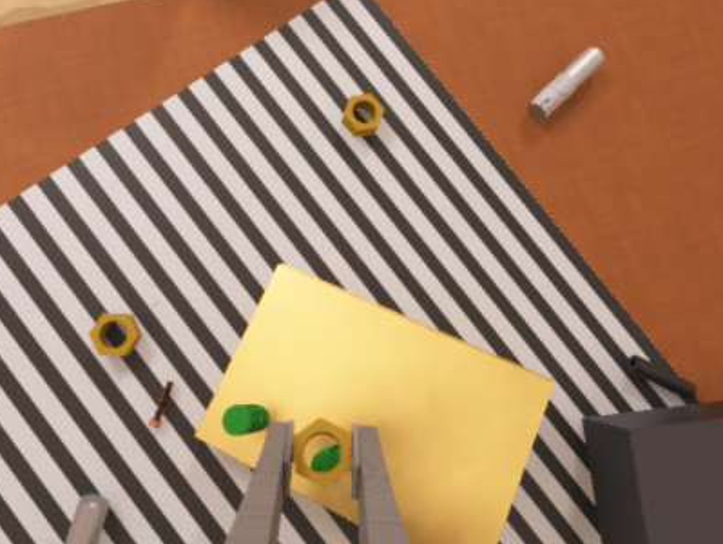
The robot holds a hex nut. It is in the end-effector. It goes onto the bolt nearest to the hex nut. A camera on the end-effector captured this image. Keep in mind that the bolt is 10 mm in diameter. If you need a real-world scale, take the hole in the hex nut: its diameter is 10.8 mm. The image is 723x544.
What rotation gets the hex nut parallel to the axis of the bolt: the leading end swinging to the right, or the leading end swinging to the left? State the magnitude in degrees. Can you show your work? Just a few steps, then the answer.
Leading end at [322, 453]
10 mm back along its center line: [322, 451]
If it were straight, that would be at [317, 457]
The difference has a component of 4.9 px to the right
At about 3.61 px/mm, that's 4.9 / 3.61 = 1.4 mm
Its rear end leans asin(1.4 / 10) = 8° that way, so its leading end points to the left
Answer: 8° right
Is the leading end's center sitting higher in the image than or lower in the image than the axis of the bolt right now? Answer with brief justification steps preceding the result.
Leading end at [322, 453], bolt at [325, 467]
Gap along the axis ≈ 10.1 mm
Pushed straight on, it lands at [326, 450]
Its miss has a component of 16.4 px toward the top of the picture
Scale that way ≈ 3.46 px/mm
Offset = 16.4 / 3.46 = 4.7 mm
Answer: higher
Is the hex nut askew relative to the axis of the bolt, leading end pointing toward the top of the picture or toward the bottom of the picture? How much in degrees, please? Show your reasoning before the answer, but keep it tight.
Leading end at [322, 453]
10 mm back along its center line: [322, 451]
If it were straight, that would be at [317, 457]
The difference has a component of 6.0 px toward the top of the picture
At about 3.9 px/mm, that's 6.0 / 3.9 = 1.5 mm
Its rear end leans asin(1.5 / 10) = 9° that way, so its leading end points toward the bottom of the picture
Answer: 9° down
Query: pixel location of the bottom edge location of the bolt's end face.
[325, 484]
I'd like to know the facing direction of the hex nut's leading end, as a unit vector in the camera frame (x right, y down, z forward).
[0.00, 0.42, 0.91]
